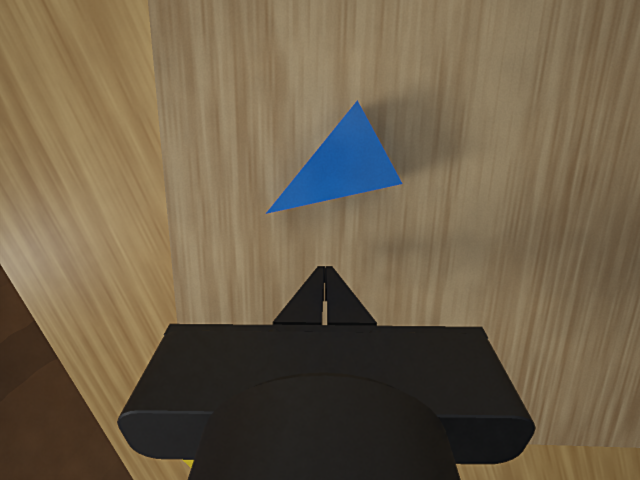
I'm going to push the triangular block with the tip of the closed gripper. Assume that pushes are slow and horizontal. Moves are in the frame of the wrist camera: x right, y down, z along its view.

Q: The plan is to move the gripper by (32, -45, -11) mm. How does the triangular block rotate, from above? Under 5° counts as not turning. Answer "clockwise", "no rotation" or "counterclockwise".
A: counterclockwise

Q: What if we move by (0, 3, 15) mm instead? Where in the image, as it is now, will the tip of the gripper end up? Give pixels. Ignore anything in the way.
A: (324, 275)

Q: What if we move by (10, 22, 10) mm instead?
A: (343, 312)
